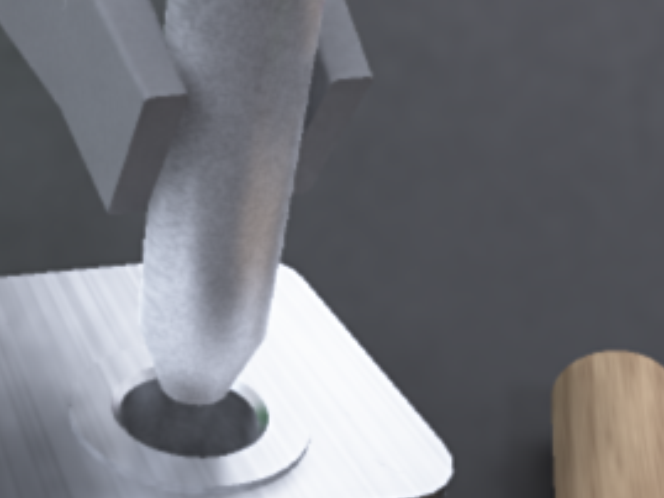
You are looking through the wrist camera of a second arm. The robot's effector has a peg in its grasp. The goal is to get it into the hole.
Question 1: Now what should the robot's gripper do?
It's lined up and straight, so slide it straight in.

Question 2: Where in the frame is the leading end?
[193, 385]

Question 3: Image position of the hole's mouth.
[189, 408]

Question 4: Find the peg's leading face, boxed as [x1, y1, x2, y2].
[160, 366, 227, 404]

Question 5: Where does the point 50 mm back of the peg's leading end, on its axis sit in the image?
[239, 40]

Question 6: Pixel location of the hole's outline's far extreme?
[194, 370]

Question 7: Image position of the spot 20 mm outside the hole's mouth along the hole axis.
[205, 289]

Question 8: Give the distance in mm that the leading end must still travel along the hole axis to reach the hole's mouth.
4 mm

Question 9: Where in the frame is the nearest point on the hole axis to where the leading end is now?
[192, 387]

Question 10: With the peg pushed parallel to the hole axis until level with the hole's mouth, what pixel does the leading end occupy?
[190, 406]

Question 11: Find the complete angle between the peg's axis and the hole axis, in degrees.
0°
